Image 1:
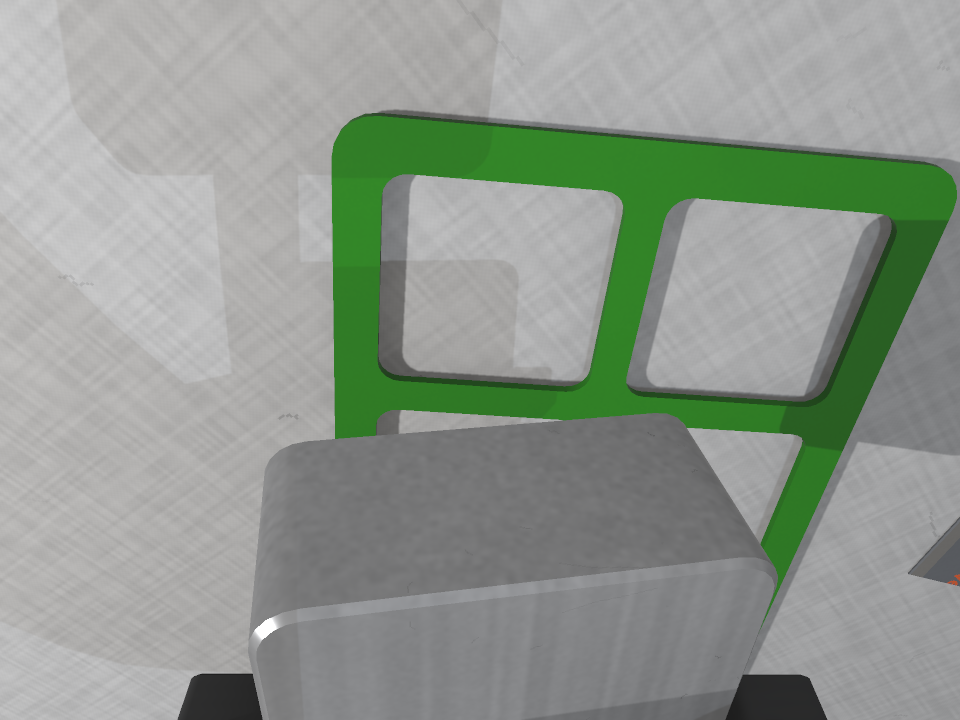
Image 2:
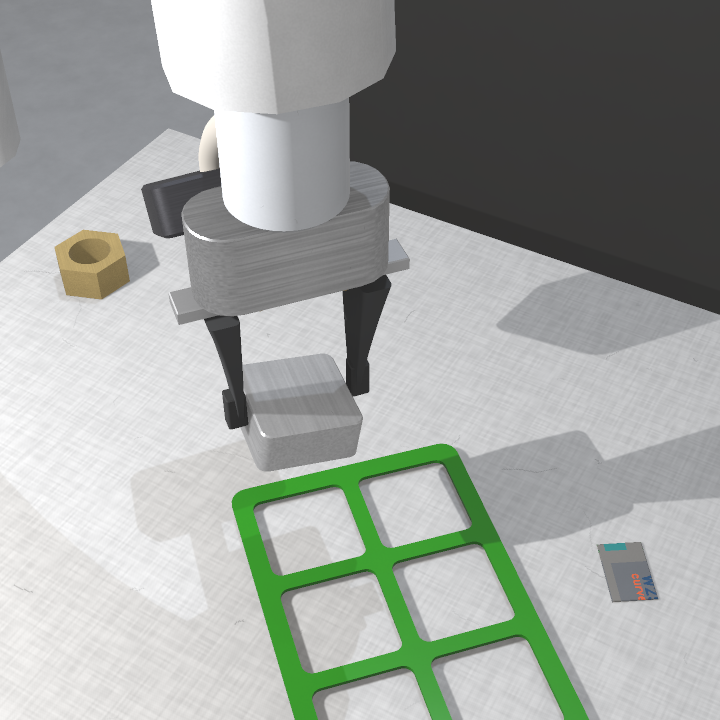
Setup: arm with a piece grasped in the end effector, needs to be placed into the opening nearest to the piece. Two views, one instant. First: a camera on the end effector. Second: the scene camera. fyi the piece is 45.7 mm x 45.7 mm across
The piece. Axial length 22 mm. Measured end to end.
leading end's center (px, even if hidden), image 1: (478, 571)
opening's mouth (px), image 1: (494, 292)
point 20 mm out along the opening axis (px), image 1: (498, 344)
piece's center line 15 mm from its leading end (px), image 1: (502, 683)
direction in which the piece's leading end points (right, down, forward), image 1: [-0.17, -0.55, 0.82]
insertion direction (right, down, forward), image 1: [-0.02, -0.54, 0.84]
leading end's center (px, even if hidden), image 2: (293, 428)
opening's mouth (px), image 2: (308, 528)
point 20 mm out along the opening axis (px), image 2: (307, 502)
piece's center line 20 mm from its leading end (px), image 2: (298, 395)
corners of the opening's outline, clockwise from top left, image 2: (251, 503), (340, 482), (368, 553), (274, 577)
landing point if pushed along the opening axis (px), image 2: (299, 530)
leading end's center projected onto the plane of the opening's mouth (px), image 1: (471, 290)
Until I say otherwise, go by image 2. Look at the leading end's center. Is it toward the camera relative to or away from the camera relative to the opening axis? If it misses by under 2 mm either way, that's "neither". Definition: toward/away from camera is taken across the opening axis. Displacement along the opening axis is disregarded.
neither
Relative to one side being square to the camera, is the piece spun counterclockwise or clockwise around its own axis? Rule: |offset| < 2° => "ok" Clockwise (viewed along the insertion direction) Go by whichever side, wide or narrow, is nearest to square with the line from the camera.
counterclockwise
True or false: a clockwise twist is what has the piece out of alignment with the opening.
False
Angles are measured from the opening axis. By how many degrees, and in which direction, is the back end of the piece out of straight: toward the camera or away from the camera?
2°, away from the camera
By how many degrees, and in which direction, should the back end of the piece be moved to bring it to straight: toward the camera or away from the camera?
2°, toward the camera
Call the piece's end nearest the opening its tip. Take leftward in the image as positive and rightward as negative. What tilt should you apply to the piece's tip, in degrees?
-8°
